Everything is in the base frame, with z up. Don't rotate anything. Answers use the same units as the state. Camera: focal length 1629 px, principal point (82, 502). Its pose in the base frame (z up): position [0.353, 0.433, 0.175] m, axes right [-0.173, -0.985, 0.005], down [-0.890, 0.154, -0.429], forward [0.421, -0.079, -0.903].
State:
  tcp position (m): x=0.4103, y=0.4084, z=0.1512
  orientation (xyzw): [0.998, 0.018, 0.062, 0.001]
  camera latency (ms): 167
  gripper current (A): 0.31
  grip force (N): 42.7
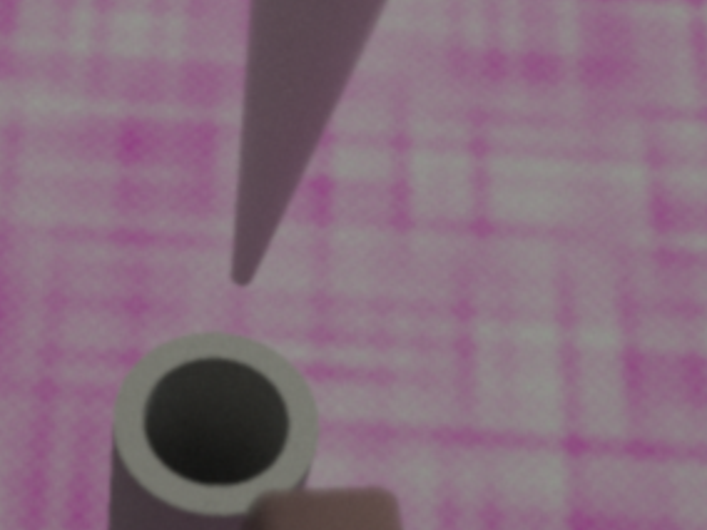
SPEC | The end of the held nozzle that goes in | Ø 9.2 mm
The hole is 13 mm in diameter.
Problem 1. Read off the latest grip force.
42.7 N
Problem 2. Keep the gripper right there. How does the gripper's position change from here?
x=0.0000, y=0.0000, z=0.0000
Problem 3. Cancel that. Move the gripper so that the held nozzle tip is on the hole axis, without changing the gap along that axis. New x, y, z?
x=0.4071, y=0.4097, z=0.1512
